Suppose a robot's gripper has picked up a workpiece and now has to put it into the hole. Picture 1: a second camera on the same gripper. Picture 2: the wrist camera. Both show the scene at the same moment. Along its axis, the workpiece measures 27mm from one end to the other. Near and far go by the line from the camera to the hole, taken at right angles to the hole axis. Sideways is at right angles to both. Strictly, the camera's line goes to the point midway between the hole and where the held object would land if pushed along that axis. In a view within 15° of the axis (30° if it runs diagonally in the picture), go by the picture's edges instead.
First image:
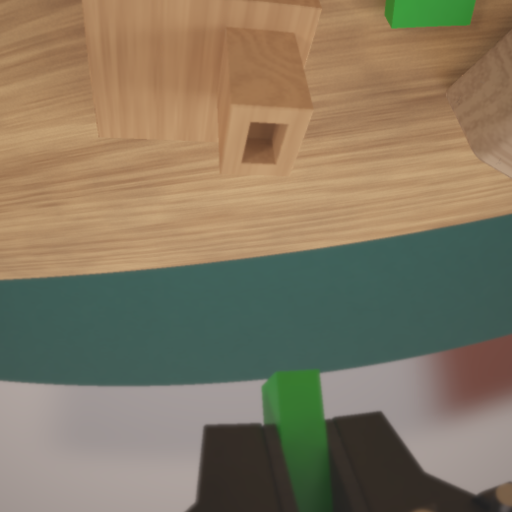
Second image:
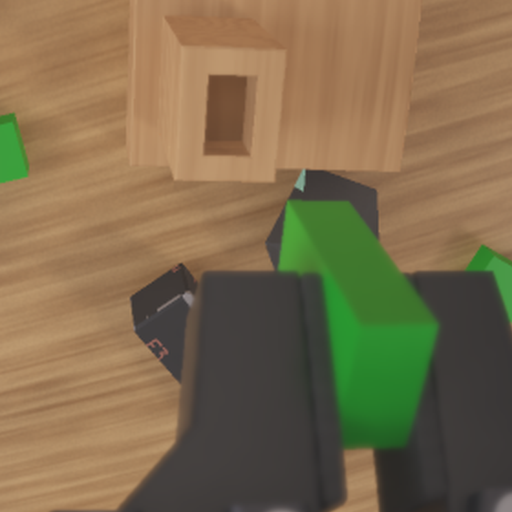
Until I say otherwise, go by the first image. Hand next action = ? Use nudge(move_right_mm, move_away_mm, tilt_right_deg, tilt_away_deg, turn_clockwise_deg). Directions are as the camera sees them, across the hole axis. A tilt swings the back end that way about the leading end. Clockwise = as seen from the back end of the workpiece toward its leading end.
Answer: nudge(-0.2, -0.1, 0, 0, 0)

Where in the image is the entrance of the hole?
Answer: (263, 144)

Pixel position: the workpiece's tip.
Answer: (288, 378)

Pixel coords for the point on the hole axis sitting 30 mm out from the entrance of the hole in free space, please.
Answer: (276, 256)

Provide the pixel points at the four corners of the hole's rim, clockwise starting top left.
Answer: (250, 122), (287, 124), (275, 164), (241, 163)

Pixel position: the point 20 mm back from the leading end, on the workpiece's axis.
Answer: (296, 485)

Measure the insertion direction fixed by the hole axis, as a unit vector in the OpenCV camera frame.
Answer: [-0.04, -0.79, 0.62]

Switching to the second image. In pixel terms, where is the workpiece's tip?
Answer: (310, 254)

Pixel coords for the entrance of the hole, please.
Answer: (230, 116)

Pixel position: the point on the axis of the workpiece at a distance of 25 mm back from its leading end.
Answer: (376, 374)

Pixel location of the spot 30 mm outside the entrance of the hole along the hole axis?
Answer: (267, 177)

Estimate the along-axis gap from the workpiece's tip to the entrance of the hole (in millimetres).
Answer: 55.2 mm

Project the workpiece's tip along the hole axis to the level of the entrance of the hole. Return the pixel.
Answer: (229, 116)

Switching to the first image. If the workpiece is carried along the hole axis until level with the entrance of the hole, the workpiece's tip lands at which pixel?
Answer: (264, 145)

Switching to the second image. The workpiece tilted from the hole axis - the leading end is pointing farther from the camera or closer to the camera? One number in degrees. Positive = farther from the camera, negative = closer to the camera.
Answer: 0

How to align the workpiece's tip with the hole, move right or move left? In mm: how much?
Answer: right, 0.1 mm
